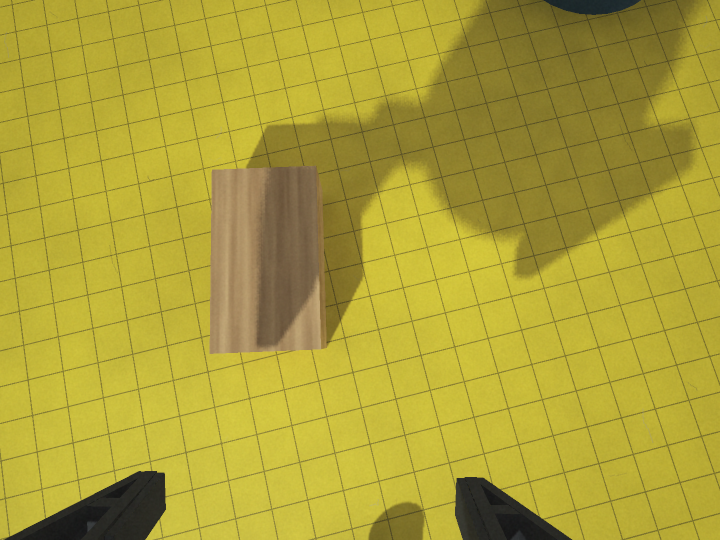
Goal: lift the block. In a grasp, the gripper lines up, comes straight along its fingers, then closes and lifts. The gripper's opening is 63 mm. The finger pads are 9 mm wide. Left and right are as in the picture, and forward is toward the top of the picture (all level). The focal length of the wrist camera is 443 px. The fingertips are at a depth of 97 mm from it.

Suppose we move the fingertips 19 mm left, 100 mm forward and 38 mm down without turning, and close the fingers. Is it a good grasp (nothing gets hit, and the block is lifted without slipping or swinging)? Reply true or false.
false

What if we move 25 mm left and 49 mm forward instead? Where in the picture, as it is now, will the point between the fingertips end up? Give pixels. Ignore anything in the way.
(209, 270)
